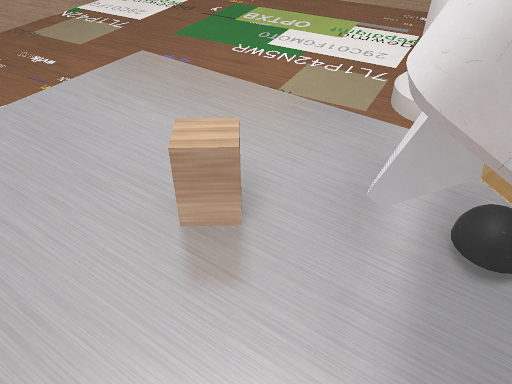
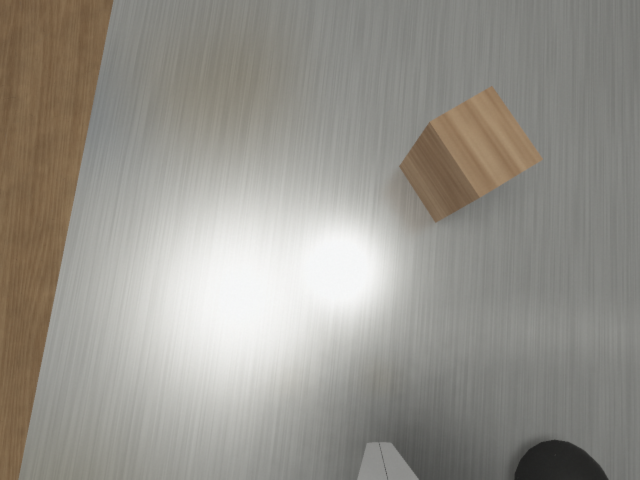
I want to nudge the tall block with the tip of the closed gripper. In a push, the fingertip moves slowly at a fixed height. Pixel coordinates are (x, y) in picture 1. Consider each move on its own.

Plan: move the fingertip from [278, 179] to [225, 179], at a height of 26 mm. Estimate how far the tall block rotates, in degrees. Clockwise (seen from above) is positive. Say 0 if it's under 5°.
0

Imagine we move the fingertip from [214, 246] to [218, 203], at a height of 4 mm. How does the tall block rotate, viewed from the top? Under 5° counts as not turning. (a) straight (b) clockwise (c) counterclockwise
c

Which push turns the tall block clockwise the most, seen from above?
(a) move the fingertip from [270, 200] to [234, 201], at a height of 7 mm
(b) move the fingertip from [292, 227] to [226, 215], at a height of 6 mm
(b)
